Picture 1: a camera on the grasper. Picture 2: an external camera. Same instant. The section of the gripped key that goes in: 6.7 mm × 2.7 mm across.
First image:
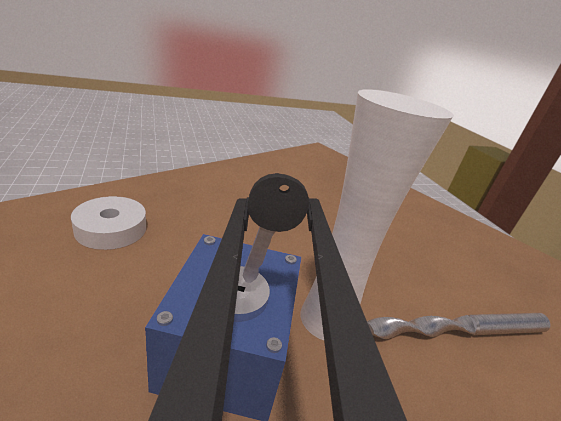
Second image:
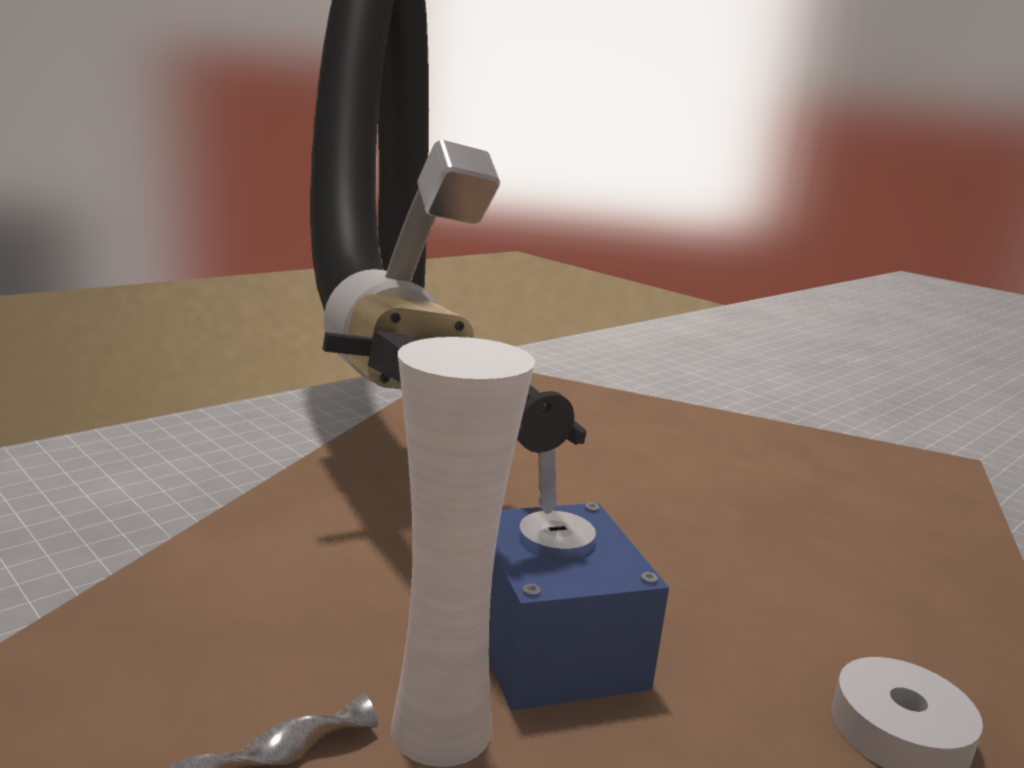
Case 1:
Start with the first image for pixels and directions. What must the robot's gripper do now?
Swing the gripped key's upper end 10 degrees left and 4 degrees closer to the camera, pivoting on its tip. Twist it 9 degrees clockwise, as seen from its upper end. Shift the gripped key 4.3 mm left and 1.9 mm farther from the camera. Then slide it straight in.
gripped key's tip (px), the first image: (248, 280)
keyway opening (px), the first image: (236, 287)
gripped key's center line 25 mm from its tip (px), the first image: (266, 233)
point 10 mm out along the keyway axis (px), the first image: (239, 271)
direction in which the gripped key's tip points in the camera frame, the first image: [-0.33, 0.84, 0.44]
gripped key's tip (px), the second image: (547, 511)
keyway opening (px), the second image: (557, 528)
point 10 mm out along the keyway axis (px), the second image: (560, 505)
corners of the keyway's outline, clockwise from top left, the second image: (547, 527), (564, 526), (567, 530), (550, 531)
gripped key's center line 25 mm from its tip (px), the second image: (545, 456)
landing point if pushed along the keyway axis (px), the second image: (545, 527)
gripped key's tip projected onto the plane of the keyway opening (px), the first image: (246, 292)
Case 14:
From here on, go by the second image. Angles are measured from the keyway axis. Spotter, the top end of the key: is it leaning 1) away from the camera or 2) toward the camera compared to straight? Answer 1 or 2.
2
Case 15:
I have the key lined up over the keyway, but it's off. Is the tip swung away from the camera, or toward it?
Away from the camera.
